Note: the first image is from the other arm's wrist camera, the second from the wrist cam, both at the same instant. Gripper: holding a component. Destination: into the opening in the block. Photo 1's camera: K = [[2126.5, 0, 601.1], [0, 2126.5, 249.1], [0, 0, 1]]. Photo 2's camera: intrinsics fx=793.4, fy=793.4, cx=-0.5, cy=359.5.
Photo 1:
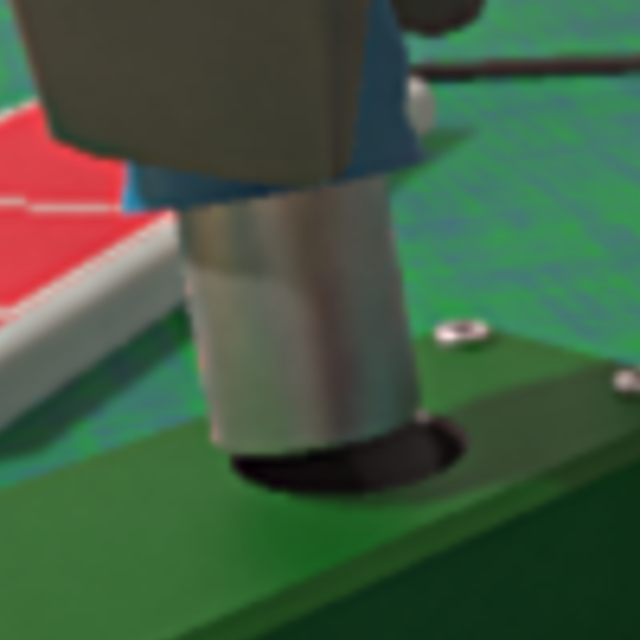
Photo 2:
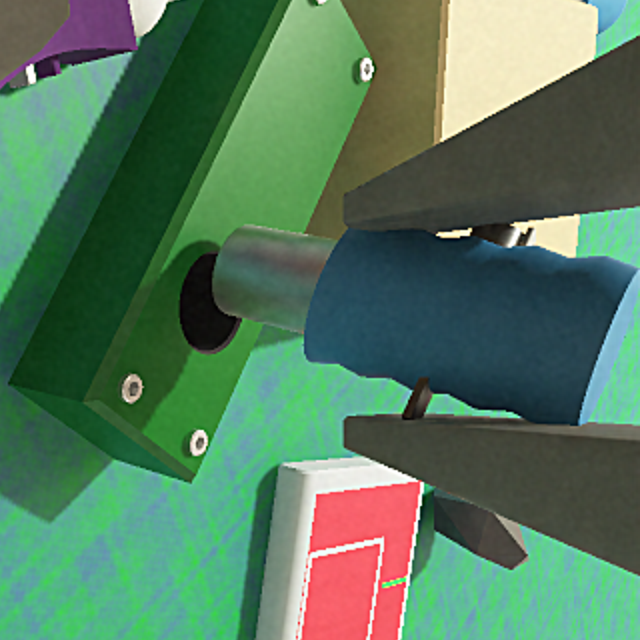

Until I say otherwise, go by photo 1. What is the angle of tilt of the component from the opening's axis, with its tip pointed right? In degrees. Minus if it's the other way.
5

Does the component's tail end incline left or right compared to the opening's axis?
left

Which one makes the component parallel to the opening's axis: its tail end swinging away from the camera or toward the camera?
toward

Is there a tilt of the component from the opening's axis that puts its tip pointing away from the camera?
no

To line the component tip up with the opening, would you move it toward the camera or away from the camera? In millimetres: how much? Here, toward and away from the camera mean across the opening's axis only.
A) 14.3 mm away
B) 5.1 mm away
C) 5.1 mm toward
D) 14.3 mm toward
B

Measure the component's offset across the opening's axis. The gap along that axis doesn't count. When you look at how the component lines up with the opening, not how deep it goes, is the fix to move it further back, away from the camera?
Yes

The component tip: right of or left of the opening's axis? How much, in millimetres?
left, 1.9 mm

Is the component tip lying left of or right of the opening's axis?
left
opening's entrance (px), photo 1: [350, 449]
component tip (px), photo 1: [319, 429]
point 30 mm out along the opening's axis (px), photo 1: [316, 17]
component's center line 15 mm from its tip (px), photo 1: [282, 205]
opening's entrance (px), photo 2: [213, 303]
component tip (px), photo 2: [235, 269]
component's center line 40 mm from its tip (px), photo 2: [533, 333]
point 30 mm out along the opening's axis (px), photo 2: [404, 319]
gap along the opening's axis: 3.6 mm
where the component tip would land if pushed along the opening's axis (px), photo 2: [216, 268]
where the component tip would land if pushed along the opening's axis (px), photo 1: [323, 480]
